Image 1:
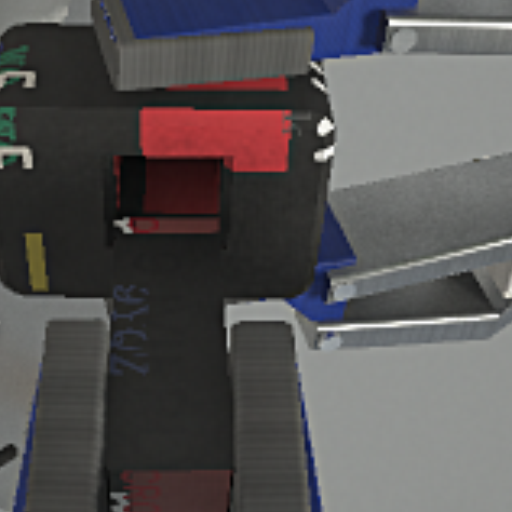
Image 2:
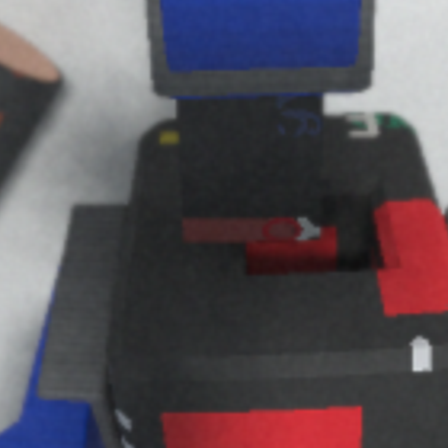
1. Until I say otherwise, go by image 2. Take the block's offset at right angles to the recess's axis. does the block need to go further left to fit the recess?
no
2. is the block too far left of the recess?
yes
